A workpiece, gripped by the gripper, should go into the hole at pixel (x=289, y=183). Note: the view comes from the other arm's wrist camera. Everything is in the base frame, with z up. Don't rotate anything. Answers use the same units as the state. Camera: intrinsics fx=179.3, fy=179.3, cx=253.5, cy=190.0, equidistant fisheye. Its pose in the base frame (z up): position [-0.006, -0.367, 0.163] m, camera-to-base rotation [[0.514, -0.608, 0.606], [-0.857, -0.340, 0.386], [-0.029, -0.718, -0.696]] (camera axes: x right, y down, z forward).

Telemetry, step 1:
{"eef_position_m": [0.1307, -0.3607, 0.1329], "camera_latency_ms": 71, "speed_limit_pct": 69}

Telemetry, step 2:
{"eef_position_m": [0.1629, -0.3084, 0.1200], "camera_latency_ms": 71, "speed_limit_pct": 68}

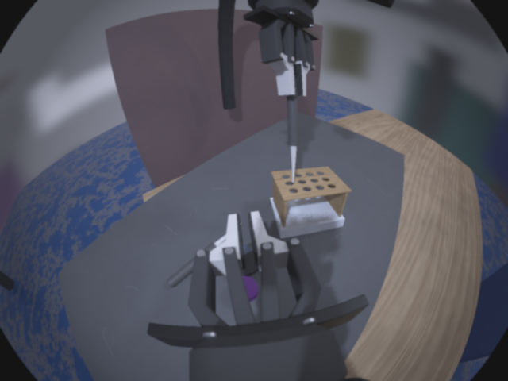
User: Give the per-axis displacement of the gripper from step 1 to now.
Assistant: [0.0322, 0.0523, -0.0129]
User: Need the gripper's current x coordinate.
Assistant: 0.1629 m
